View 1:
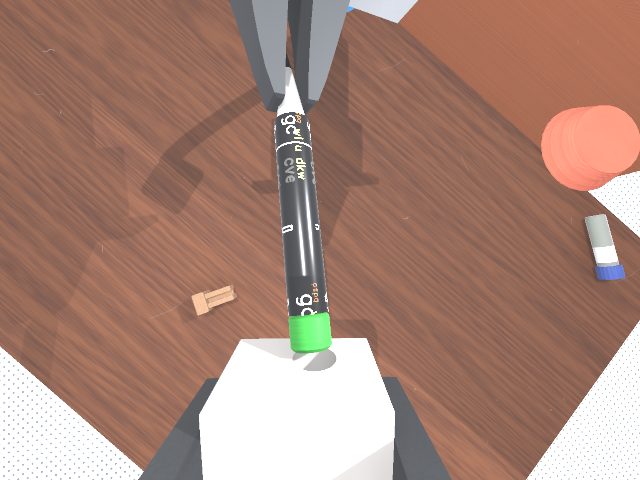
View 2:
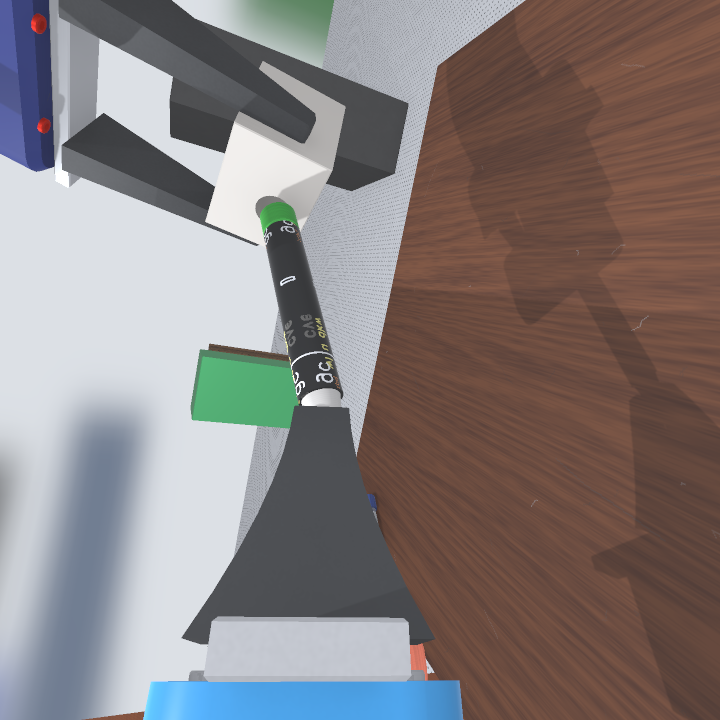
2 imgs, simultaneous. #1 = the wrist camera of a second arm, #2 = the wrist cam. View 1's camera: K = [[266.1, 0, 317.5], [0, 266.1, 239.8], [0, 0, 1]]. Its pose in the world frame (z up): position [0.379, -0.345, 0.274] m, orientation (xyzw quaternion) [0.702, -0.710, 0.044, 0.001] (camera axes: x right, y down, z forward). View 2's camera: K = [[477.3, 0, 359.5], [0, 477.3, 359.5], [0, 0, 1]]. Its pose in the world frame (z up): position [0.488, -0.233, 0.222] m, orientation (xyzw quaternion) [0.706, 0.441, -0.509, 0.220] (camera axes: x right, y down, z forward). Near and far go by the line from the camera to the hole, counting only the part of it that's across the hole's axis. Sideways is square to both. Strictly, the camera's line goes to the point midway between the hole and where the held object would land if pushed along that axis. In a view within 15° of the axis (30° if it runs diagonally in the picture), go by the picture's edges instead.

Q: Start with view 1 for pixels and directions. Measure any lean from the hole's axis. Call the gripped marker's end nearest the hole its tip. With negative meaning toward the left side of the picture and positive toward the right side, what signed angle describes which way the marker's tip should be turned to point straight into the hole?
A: -5.2°
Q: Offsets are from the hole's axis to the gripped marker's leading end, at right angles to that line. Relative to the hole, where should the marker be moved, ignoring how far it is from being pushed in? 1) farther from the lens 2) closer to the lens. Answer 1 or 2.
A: 2
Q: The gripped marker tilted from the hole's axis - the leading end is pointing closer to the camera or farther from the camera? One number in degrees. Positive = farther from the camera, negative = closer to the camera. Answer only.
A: -18.7
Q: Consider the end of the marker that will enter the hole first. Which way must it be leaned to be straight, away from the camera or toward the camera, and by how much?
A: Away from the camera, 18.7°
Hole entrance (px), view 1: (314, 357)
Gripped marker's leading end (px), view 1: (311, 349)
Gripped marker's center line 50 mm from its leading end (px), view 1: (297, 195)
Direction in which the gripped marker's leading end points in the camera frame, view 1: [0.10, 0.98, -0.19]
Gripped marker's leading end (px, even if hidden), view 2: (277, 215)
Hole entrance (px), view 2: (273, 211)
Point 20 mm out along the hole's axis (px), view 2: (262, 248)
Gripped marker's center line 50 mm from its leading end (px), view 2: (302, 322)
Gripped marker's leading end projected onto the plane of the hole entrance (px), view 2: (278, 211)
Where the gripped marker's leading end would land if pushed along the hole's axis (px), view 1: (311, 354)
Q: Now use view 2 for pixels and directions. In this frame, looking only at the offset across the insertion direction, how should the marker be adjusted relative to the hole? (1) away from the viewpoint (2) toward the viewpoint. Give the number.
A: 1
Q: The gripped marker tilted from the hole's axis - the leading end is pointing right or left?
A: Left
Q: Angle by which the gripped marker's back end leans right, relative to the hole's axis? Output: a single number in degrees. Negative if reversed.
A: 19.0
